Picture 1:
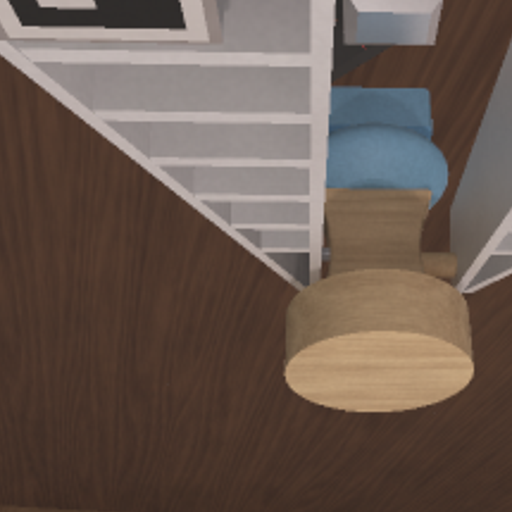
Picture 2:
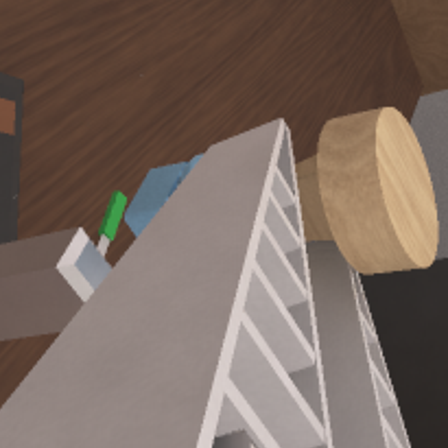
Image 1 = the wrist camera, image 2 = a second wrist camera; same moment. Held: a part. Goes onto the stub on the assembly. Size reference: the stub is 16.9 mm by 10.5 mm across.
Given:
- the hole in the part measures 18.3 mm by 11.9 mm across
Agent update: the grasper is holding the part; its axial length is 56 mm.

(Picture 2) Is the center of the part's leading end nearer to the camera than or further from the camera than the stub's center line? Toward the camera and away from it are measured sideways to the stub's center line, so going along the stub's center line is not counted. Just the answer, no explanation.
Further
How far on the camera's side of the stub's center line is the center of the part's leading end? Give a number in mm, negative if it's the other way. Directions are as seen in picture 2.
-13
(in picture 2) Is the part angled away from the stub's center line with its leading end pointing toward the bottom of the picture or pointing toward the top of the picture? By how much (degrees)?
Up, 2°
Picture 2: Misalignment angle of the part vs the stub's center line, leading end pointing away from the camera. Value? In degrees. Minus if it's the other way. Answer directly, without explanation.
1
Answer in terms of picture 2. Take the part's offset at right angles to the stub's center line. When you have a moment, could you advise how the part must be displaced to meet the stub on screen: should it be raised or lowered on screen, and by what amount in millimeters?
Lowered, 7 mm
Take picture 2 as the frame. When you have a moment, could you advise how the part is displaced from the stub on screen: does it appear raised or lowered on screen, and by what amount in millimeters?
Raised, 7 mm
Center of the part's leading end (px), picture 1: [369, 117]
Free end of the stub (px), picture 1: [392, 28]
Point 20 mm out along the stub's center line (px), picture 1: [398, 113]
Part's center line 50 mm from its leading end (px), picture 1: [377, 342]
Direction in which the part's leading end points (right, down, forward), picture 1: [0.00, -0.90, 0.43]
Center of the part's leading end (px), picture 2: [161, 227]
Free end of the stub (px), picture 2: [99, 274]
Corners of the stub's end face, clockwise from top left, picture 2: [89, 239], [122, 283], [109, 309], [74, 264]
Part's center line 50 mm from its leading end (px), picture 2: [377, 190]
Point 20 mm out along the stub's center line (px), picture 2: [180, 258]
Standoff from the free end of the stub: 7 mm
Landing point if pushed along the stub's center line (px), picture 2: [135, 232]
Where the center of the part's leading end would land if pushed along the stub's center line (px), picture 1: [368, 89]
